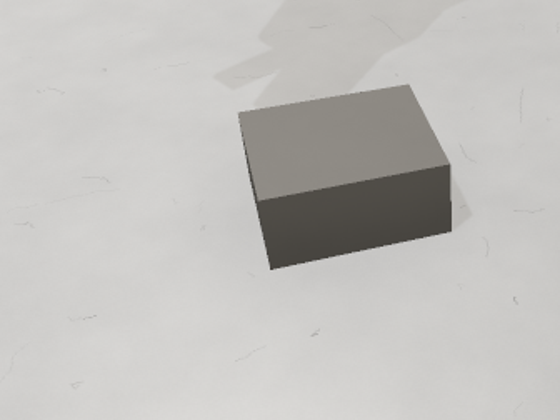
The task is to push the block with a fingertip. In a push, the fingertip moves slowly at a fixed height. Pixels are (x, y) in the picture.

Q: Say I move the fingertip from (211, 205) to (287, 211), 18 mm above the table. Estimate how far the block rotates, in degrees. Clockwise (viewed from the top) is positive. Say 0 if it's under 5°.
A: -24
